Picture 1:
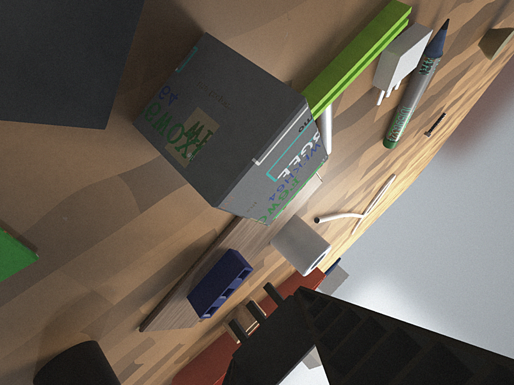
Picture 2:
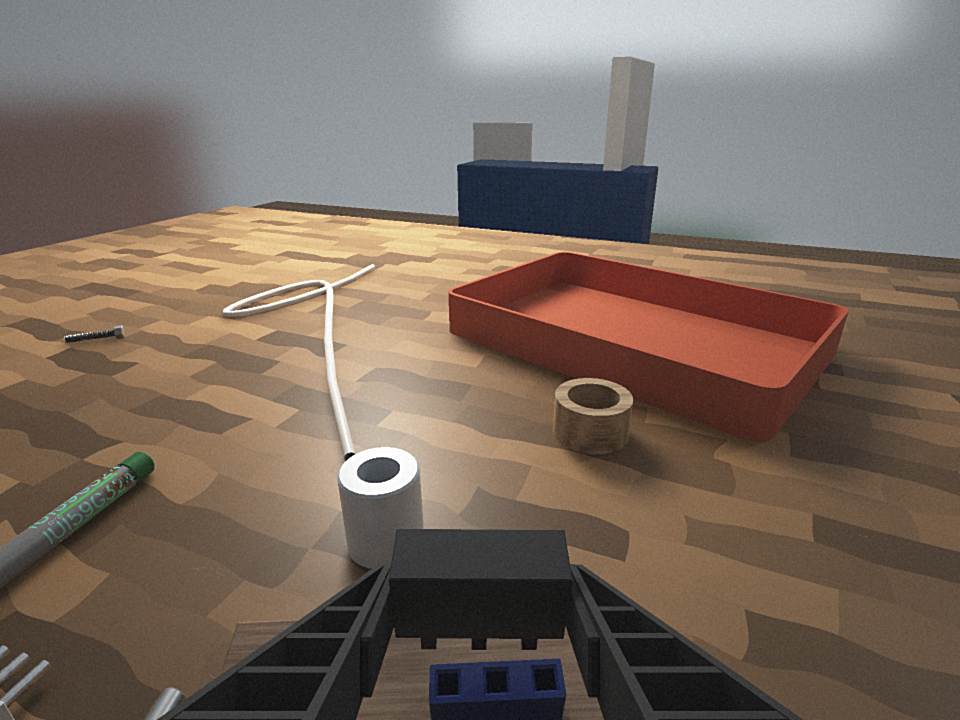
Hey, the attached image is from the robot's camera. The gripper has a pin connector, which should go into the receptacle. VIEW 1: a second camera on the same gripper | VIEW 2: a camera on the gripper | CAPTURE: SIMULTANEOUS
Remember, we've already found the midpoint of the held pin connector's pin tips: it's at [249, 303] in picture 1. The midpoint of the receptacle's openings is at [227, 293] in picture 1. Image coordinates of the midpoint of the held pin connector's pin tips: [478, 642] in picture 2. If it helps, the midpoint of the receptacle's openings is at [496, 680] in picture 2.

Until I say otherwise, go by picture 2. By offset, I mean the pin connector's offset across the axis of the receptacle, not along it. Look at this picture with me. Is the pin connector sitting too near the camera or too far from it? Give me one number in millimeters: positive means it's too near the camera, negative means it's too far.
-4.0 mm

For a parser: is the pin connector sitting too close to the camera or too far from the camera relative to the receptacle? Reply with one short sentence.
It is too far from the camera.

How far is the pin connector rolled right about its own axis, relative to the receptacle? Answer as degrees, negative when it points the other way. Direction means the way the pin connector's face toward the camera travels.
-3

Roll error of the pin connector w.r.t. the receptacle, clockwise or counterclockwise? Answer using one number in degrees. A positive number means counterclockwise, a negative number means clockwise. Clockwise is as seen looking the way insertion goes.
-3

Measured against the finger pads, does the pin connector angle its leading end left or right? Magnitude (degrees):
Left, 1°

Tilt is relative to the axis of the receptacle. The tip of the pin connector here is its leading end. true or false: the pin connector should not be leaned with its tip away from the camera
false

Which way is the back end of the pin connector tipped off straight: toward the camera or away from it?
The back end is tipped away from the camera.
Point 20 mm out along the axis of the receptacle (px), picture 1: [252, 327]
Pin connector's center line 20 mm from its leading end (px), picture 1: [276, 338]
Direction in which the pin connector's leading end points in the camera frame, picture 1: [-0.62, -0.60, 0.50]
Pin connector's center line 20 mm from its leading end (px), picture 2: [480, 591]
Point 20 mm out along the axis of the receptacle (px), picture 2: [498, 636]
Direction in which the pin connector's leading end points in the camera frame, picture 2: [-0.01, 0.85, 0.53]
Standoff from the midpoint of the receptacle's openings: 9.9 mm
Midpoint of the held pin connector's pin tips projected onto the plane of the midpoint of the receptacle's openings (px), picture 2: [479, 663]
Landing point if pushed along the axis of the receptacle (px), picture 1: [237, 287]

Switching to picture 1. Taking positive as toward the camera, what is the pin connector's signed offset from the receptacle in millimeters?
-2.5 mm

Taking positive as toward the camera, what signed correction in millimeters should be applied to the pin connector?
+2.5 mm
